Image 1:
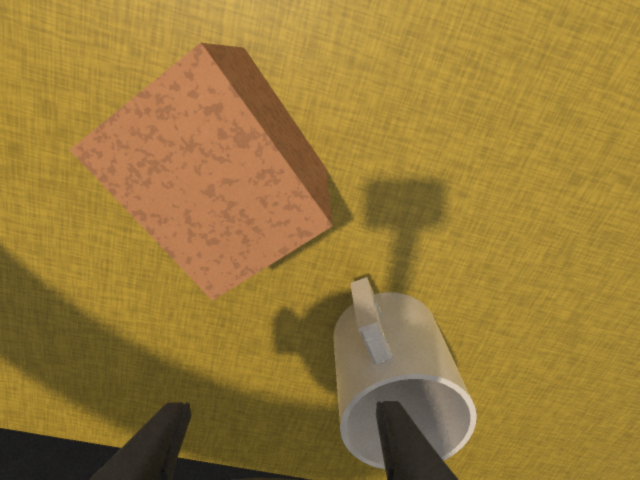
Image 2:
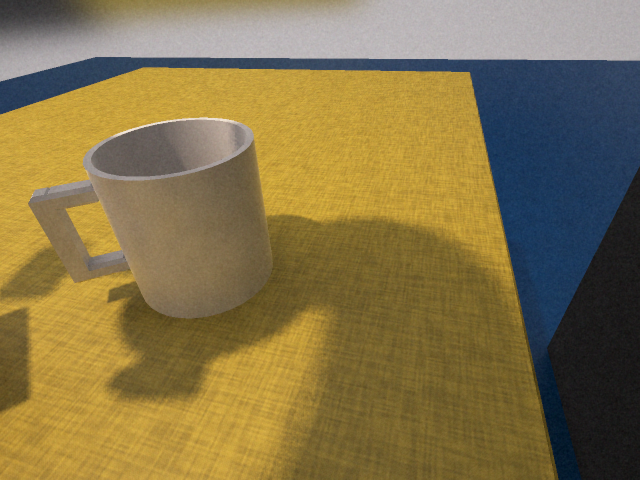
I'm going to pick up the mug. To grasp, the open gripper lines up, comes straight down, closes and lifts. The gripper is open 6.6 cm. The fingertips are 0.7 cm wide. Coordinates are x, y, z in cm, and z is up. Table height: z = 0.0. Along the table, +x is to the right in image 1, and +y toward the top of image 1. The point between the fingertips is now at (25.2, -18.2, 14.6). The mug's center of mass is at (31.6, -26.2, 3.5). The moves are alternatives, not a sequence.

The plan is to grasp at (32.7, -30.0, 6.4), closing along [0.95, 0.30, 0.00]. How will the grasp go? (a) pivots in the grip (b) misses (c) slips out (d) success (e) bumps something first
c

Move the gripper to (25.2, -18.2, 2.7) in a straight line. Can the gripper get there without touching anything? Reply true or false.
false

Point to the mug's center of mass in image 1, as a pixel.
(390, 361)

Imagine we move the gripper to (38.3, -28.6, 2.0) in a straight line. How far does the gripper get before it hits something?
About 11.2 cm

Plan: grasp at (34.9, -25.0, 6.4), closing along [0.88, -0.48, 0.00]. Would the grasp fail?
Yes.

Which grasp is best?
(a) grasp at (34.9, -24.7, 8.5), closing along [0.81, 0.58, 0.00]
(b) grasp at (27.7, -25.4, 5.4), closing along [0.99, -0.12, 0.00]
(b)

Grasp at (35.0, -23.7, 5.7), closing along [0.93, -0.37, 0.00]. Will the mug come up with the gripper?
No.

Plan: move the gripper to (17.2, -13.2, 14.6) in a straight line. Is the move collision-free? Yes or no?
Yes

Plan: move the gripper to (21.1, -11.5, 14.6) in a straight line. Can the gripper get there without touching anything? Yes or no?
Yes
